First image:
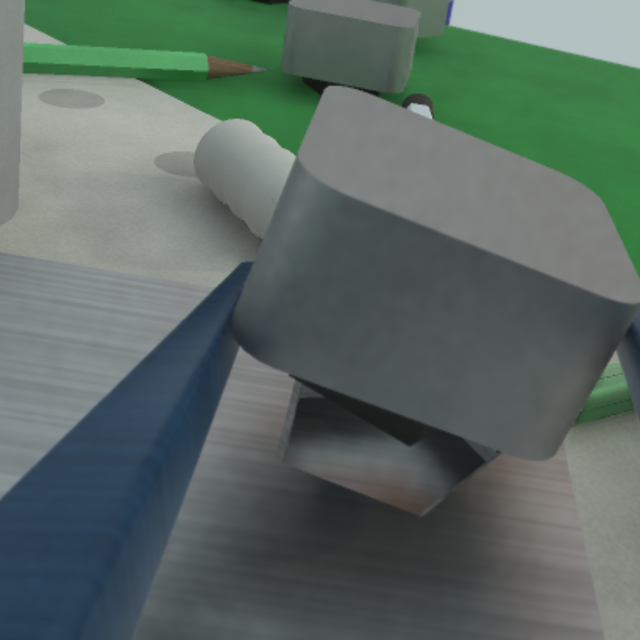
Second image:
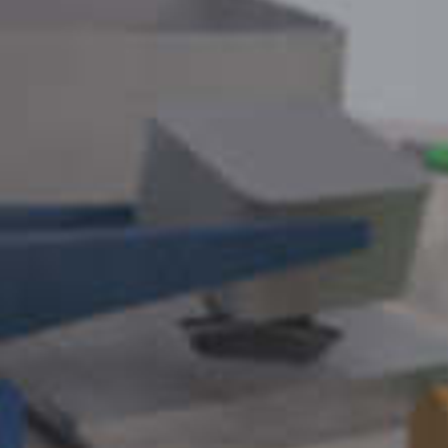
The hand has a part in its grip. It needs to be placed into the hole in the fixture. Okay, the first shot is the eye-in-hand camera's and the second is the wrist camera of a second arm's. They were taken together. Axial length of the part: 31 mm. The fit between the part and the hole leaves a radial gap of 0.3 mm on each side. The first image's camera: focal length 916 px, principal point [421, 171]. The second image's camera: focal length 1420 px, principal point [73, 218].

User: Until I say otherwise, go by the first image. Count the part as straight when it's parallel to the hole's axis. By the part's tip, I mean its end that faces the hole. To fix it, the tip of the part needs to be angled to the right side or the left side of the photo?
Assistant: It needs to be angled to the right side.
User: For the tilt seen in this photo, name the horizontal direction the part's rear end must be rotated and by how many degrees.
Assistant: Left, 13°
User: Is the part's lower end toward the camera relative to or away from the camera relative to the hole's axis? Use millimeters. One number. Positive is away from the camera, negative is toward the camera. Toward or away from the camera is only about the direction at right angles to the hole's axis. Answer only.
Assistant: 1.0
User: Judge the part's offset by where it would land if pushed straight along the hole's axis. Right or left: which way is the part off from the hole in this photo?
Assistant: It's off to the left.
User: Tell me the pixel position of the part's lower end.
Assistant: [380, 370]
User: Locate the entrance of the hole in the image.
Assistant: [385, 429]
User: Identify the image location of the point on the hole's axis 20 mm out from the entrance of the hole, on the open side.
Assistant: [409, 305]
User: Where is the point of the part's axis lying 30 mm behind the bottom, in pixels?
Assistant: [468, 186]
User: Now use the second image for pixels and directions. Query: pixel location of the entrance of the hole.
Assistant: [258, 335]
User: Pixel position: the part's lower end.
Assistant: [259, 289]
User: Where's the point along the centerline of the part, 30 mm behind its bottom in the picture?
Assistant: [287, 146]
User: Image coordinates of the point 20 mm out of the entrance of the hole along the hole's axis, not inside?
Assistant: [264, 234]
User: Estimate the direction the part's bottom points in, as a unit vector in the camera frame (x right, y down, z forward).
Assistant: [-0.11, 0.89, 0.44]
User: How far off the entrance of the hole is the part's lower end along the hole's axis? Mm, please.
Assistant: 8.6 mm
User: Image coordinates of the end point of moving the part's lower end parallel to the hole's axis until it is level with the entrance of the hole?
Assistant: [257, 331]
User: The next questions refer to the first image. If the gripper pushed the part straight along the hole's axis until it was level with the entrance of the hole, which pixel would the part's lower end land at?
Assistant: [371, 422]
